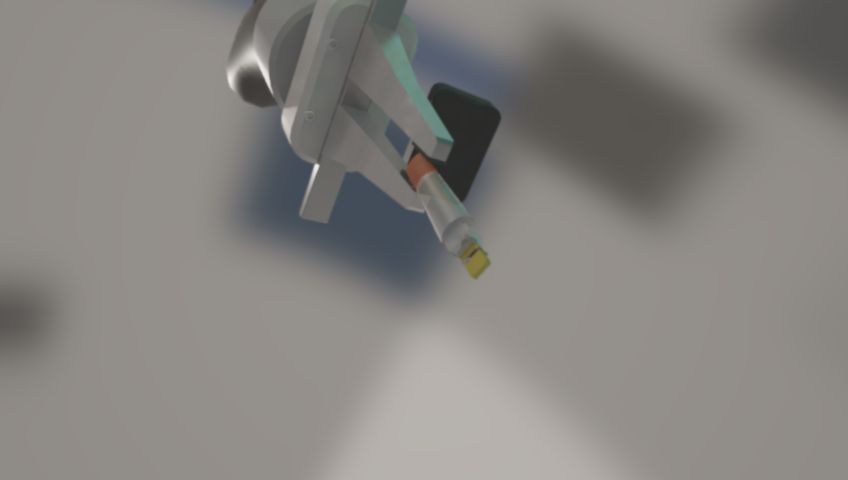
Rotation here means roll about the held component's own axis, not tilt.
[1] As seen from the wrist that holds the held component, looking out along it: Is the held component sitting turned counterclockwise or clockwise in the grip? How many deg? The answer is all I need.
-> 15.8 degrees counterclockwise
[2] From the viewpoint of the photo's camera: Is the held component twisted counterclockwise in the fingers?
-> No
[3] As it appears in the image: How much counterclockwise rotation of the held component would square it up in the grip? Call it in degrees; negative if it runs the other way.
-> 15.8
